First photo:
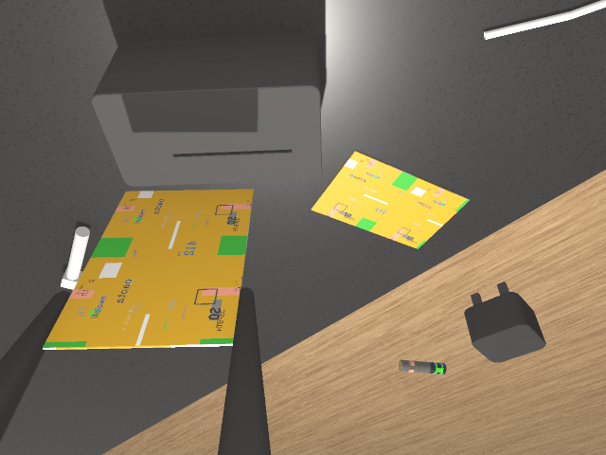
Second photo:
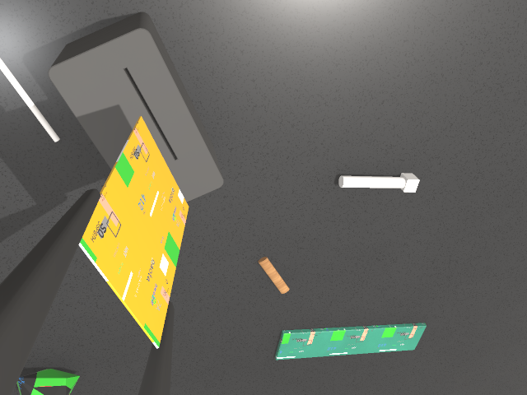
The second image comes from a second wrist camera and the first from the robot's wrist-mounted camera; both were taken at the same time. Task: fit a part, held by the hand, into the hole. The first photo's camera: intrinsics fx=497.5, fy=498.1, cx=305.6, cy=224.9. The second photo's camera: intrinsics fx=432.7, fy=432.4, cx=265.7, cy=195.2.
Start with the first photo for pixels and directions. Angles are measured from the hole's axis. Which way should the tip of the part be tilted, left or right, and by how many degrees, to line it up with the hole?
Left, 3 degrees
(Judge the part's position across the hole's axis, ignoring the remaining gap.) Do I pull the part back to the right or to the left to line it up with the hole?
right
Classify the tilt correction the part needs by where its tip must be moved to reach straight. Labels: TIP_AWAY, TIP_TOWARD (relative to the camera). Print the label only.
TIP_TOWARD
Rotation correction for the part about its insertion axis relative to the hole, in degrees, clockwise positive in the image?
-2
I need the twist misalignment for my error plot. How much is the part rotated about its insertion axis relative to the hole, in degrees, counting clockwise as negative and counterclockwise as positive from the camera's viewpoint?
-2°
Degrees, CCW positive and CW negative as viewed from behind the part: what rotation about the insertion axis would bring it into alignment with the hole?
2°
